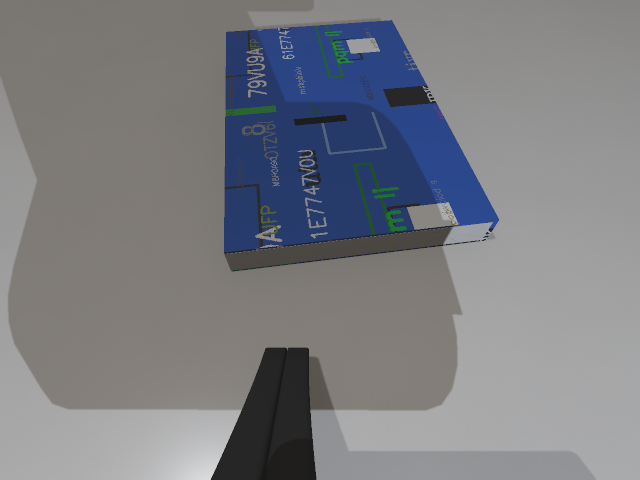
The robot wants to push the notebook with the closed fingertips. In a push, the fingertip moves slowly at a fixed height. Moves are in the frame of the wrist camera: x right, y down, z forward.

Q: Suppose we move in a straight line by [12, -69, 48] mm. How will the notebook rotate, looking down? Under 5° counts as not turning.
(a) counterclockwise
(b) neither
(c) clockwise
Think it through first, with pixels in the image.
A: The push goes from [287, 352] to [324, 158].
In the image, it goes mostly up.
The center of mass is at [330, 116]. Projected to the push's height, it's at [331, 112].
The push's line passes through the center of mass.
Pushing up, through the center of mass, slides it with almost no turn.
Answer: b
